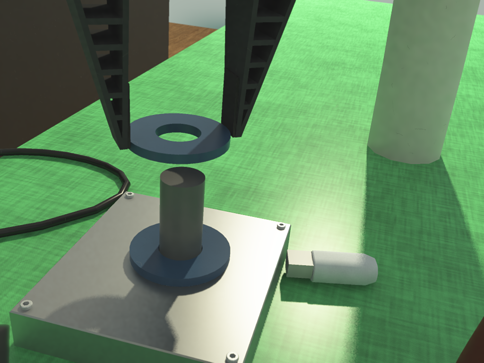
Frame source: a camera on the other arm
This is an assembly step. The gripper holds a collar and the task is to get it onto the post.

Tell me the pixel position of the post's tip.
(182, 176)

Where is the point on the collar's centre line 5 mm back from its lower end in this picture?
(178, 132)

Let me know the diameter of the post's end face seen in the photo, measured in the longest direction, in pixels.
45

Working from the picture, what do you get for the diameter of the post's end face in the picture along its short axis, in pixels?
21

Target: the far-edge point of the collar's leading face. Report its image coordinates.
(179, 121)

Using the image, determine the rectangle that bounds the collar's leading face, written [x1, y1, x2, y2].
[125, 121, 229, 164]

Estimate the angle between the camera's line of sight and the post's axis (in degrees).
62

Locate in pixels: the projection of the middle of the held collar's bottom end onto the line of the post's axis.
(183, 155)

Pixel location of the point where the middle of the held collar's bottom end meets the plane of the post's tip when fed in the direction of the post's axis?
(177, 161)

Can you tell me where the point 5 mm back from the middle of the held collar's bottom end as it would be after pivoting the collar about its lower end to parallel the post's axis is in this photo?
(178, 132)

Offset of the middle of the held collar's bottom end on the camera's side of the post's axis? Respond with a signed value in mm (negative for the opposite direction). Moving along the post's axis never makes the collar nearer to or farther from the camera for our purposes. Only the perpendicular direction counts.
-17.7

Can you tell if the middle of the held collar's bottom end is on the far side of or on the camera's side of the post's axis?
far side
